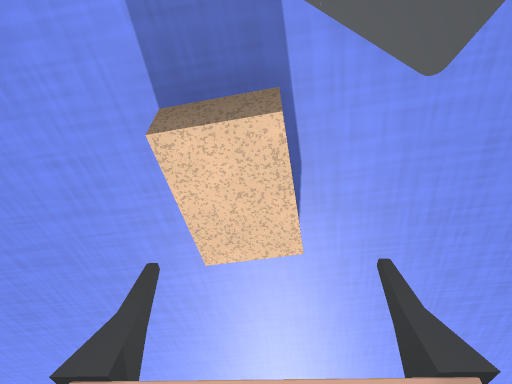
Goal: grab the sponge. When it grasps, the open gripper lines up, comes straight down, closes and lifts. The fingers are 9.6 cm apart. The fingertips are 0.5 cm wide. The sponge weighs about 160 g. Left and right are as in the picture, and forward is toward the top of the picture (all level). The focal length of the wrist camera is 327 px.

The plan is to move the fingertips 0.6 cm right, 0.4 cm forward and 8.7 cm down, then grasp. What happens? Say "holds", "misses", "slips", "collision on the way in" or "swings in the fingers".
collision on the way in

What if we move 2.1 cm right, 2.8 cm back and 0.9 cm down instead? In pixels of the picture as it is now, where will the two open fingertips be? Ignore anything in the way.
(213, 285) and (399, 282)

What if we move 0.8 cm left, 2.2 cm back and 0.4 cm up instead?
(148, 301) and (351, 298)

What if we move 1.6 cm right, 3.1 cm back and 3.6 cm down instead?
(209, 250) and (374, 246)

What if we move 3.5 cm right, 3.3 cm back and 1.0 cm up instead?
(238, 326) and (440, 323)

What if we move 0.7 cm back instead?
(161, 274) and (374, 270)

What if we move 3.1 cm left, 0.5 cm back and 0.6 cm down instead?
(97, 262) and (303, 258)

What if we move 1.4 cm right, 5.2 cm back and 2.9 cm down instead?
(209, 279) and (367, 276)
